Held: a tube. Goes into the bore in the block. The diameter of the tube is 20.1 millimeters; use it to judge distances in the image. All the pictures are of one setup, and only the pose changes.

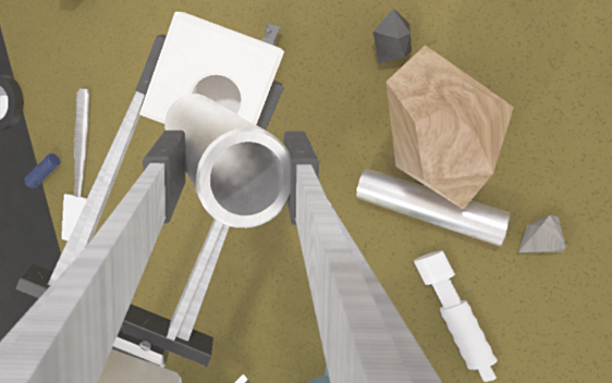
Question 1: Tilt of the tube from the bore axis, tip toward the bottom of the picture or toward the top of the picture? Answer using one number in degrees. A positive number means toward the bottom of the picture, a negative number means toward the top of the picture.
3
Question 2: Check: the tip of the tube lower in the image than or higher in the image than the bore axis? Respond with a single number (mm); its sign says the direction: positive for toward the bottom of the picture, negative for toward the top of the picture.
3.2
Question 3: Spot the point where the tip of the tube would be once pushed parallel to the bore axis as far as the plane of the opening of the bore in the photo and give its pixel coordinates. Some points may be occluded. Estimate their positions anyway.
(201, 108)
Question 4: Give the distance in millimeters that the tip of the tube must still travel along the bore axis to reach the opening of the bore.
Can't tell exactly from nearly end-on: roughly 26 to 49 mm. A look from the side would settle it.

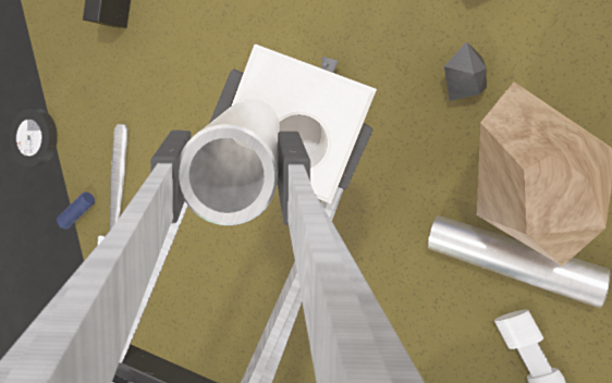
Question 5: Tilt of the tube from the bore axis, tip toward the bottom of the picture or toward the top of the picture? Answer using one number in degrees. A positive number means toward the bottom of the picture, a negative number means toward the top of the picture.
2
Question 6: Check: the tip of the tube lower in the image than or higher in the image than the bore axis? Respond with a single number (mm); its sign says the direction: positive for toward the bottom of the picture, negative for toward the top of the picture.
-6.4
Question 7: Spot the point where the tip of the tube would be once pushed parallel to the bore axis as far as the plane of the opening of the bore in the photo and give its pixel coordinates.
(251, 125)
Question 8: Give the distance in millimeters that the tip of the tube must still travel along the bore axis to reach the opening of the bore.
Can't tell exactly from nearly end-on: roughly 2 to 23 mm. A look from the side would settle it.

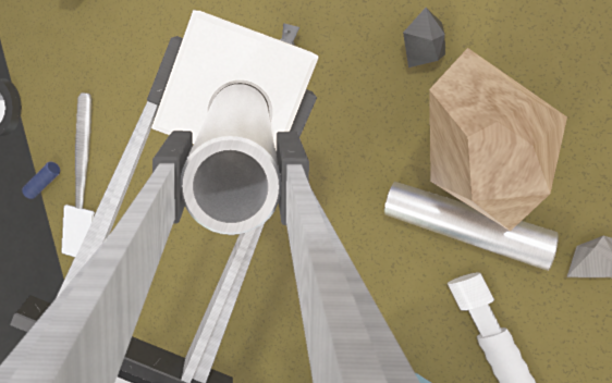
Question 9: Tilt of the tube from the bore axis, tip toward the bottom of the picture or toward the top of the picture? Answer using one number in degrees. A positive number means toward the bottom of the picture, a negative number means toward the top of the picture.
0
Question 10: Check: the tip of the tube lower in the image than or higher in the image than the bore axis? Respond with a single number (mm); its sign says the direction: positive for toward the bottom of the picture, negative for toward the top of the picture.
0.0
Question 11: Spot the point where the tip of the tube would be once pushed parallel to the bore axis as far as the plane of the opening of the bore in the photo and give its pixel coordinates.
(239, 112)
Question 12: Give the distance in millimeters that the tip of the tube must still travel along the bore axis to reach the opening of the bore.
Can't tell exactly from nearly end-on: roughly 0 to 17 mm. A look from the side would settle it.

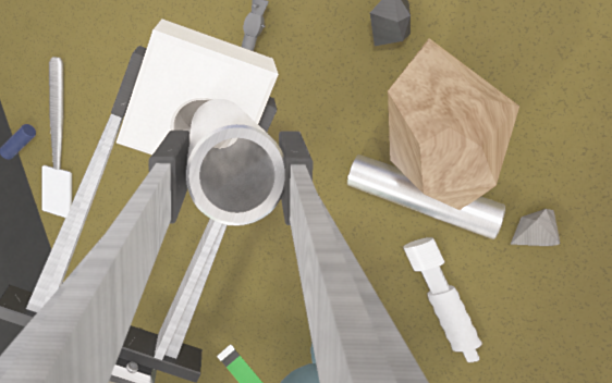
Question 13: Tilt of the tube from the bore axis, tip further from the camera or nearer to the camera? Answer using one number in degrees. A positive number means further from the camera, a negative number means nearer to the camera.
14
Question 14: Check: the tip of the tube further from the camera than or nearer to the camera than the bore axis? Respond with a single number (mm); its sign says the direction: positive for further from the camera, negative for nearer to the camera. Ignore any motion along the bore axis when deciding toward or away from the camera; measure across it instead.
-2.7
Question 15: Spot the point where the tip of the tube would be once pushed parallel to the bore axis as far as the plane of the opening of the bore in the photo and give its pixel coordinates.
(220, 122)
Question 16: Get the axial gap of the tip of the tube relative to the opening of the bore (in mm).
4.5

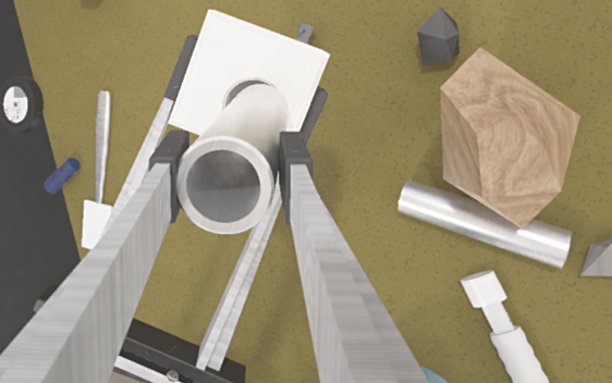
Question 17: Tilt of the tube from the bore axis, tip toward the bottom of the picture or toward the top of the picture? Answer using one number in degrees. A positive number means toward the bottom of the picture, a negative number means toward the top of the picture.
0
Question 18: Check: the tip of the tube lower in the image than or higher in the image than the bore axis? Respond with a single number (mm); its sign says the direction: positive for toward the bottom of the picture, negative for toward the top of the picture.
0.2
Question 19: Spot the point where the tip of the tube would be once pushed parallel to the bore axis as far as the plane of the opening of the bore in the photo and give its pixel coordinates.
(260, 108)
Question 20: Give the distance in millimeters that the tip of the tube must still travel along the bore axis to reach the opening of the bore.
Can't tell exactly from nearly end-on: roughly 4 to 24 mm. A look from the side would settle it.

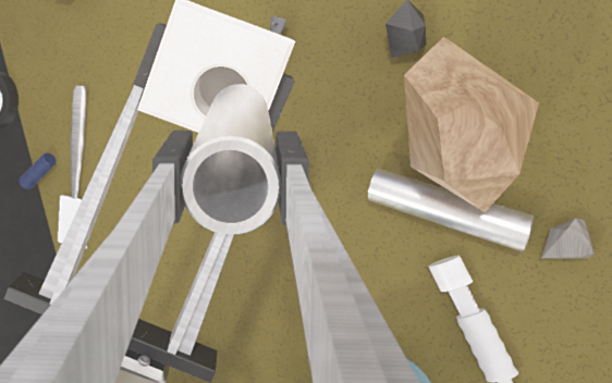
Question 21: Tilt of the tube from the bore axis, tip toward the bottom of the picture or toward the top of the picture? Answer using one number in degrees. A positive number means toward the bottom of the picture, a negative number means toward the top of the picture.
0
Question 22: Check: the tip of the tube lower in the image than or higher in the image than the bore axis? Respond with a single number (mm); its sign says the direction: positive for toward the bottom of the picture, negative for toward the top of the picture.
4.8
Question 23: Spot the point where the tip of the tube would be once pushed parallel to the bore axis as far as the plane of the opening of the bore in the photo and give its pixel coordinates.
(240, 107)
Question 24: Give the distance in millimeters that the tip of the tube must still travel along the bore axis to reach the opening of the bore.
Can't tell exactly from nearly end-on: roughly 8 to 28 mm. A look from the side would settle it.
